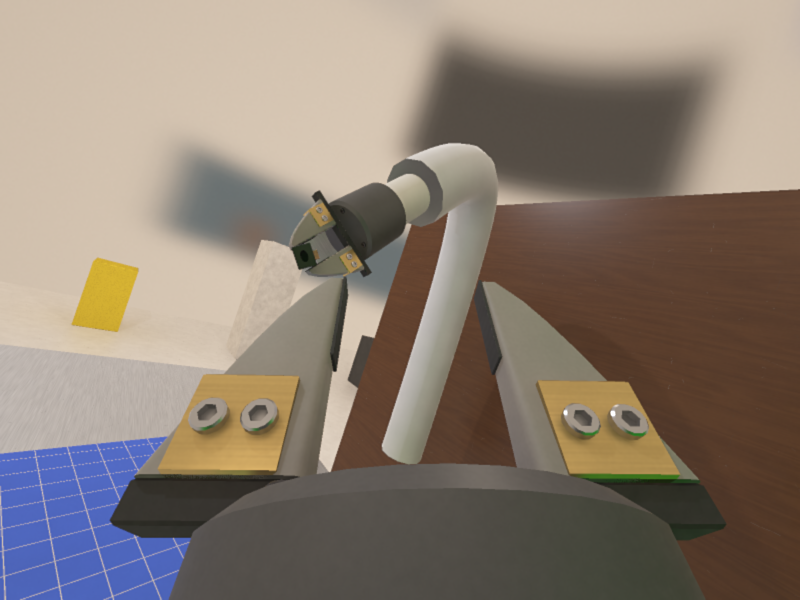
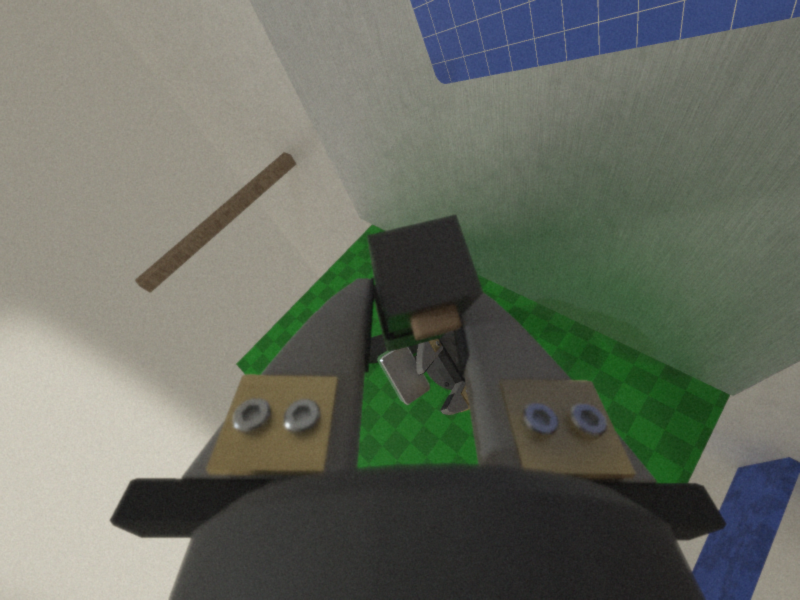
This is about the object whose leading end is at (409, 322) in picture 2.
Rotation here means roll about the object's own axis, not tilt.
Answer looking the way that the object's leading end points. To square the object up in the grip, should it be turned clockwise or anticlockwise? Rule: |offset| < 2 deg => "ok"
Clockwise
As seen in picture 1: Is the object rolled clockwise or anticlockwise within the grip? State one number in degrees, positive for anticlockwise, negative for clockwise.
-16
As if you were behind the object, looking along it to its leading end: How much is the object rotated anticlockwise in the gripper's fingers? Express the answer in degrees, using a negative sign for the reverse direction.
16
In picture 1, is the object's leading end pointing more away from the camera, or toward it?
Toward
